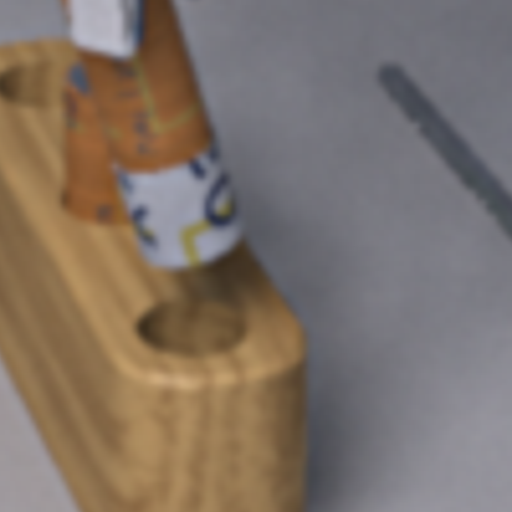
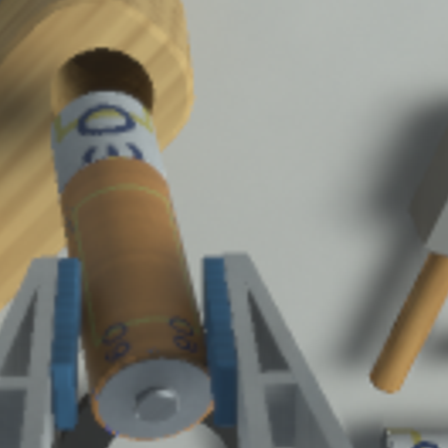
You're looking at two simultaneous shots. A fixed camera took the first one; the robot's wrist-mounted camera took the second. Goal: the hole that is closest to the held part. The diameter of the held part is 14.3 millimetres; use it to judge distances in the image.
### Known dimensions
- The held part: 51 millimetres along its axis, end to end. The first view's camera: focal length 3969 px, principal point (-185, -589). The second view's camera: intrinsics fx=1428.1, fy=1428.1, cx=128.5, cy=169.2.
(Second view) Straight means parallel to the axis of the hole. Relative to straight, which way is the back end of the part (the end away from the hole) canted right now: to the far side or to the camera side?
Far side
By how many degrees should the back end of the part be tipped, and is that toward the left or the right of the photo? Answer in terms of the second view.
8°, toward the left.
